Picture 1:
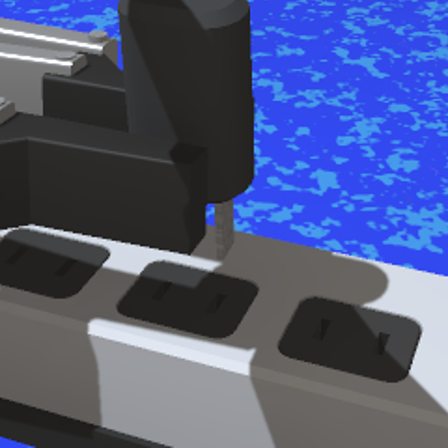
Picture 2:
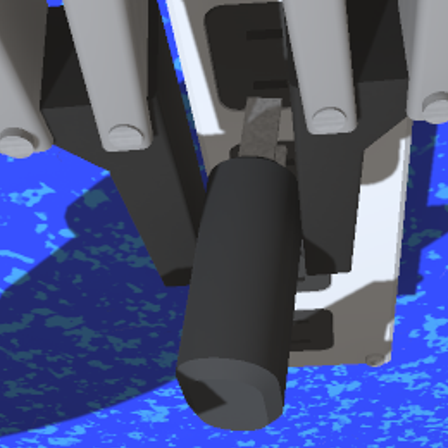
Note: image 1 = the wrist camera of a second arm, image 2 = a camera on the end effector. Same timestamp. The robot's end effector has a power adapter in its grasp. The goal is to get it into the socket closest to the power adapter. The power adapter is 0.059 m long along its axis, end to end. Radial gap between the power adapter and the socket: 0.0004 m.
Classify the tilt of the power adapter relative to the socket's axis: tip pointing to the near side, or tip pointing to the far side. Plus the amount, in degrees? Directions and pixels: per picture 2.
0 degrees

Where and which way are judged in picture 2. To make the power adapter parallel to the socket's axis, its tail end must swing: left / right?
right

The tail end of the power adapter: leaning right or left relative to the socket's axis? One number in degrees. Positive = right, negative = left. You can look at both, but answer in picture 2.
-7

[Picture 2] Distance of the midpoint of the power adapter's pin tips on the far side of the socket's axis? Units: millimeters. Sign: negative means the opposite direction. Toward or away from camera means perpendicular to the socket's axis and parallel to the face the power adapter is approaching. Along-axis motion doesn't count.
2.2

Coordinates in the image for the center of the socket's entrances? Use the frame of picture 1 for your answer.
(188, 297)

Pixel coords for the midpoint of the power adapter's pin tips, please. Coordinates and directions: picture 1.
(198, 245)

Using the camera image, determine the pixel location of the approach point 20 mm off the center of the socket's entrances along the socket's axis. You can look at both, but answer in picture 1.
(188, 217)

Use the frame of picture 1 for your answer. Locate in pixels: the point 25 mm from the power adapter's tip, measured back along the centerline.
(192, 146)

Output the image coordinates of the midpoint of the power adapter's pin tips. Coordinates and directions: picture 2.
(267, 123)

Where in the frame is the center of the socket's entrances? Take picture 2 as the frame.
(267, 60)

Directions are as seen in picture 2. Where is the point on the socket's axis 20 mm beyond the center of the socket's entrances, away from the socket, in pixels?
(268, 141)

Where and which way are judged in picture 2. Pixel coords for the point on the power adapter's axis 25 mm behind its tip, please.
(253, 232)

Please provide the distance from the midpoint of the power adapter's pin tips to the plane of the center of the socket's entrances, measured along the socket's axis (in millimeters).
13.8

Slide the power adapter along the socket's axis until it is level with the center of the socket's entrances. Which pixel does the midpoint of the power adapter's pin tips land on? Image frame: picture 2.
(267, 69)

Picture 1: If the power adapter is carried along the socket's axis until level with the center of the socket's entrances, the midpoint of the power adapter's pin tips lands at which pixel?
(197, 299)

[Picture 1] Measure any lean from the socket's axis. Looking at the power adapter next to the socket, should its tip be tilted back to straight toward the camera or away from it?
Its tip should be tilted back toward the camera.

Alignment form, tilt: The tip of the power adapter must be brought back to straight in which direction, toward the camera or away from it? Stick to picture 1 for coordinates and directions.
The tip must be brought back 6° toward the camera.

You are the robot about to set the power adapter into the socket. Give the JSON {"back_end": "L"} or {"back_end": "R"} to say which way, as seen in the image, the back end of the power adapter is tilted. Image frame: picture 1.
{"back_end": "L"}

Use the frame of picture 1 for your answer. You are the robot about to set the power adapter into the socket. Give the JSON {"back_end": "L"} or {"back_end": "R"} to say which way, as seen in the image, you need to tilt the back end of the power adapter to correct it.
{"back_end": "R"}

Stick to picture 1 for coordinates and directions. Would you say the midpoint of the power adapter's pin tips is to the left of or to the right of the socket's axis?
right

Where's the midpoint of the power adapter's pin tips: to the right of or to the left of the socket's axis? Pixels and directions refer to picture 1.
right
